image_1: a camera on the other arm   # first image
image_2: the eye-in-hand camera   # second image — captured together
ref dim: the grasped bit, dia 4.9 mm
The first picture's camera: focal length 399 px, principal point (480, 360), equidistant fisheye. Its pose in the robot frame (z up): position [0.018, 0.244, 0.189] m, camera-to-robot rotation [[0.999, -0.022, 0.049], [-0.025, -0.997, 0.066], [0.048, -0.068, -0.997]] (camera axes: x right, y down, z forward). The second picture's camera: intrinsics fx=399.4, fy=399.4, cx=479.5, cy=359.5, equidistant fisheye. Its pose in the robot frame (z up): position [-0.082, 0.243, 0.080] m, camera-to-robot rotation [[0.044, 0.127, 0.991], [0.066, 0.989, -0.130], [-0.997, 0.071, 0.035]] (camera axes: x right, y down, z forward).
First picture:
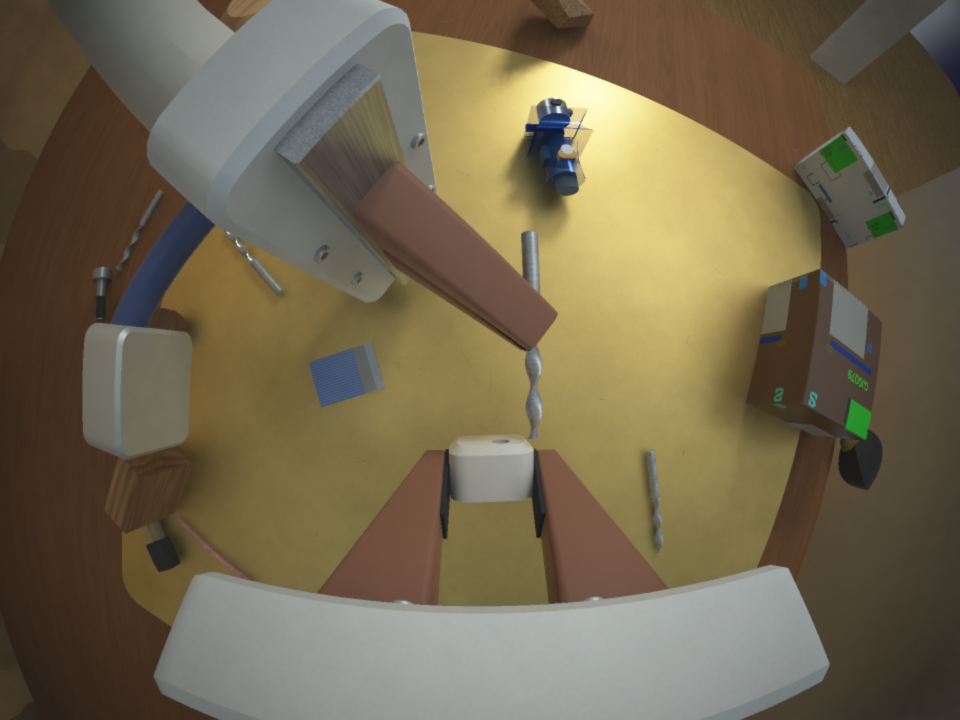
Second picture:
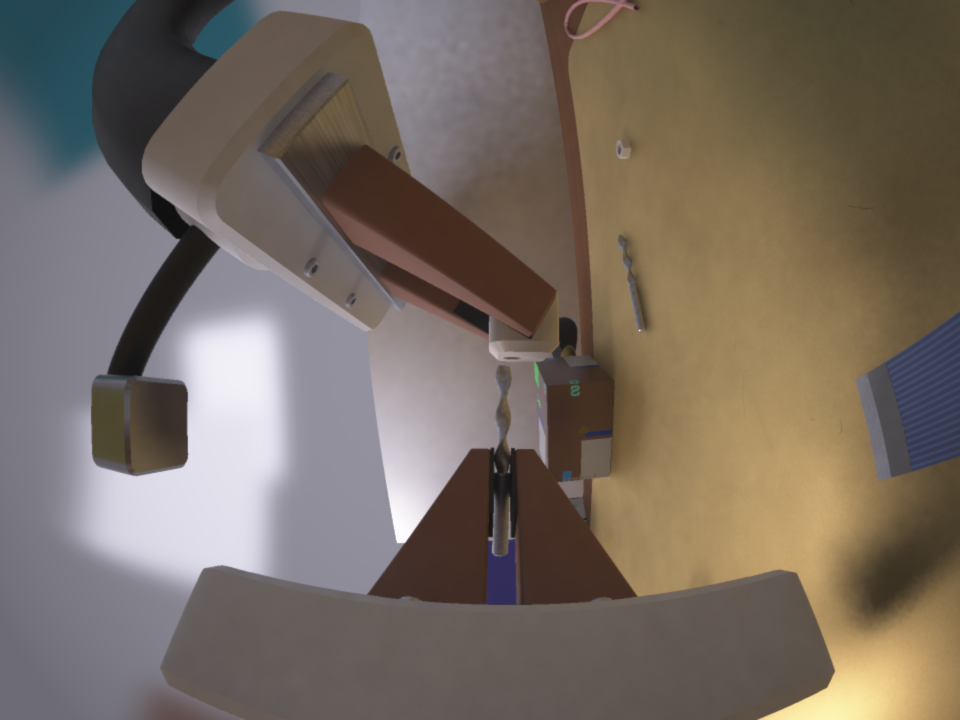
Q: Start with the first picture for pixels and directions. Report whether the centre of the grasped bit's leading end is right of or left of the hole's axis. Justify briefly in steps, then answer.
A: Leading end at (534, 437), hole at (500, 441)
Gap along the axis ≈ 1.1 mm
Pushed straight in, it lands at (534, 441)
Its miss has a component of 33.6 px right
Scale that way ≈ 3.51 px/mm
Offset = 33.6 / 3.51 = 9.6 mm
Answer: right
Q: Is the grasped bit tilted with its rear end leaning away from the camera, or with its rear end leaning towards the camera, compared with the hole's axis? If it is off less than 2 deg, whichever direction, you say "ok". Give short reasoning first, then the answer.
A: If it were straight, the grasped bit would be seen about 78° from end-on
It's seen about 78° from end-on
Its rear end leans 78 - 78 = 0°
Answer: ok
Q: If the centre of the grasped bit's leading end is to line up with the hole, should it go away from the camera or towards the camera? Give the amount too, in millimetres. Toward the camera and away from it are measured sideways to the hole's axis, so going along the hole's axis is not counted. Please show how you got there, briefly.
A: The first picture: leading end at (534, 437), hole at (500, 441)
The second picture: leading end at (503, 366), hole at (512, 358)
Let g be the gap along the axis, d the offset away from the first picture's camera, and s the offset to the right in the first picture
s ≈ 9.6 mm
In the first picture it looks 0.8 mm out along the axis: 0.98 g + 0.22 d - 0.01 s = 0.8
In the second picture it looks -2.5 mm across the axis (right is positive): 0.98 d - 0.17 s = -2.5
Solving: g = 1.1 mm, d = -0.9 mm
Answer: away, 0.9 mm
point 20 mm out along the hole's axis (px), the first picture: (499, 371)
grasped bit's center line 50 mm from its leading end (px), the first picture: (530, 260)
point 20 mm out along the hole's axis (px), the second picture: (511, 430)
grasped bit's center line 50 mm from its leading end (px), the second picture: (500, 528)
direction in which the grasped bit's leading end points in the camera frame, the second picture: [0.02, -0.99, 0.13]
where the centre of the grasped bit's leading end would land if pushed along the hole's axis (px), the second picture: (503, 362)
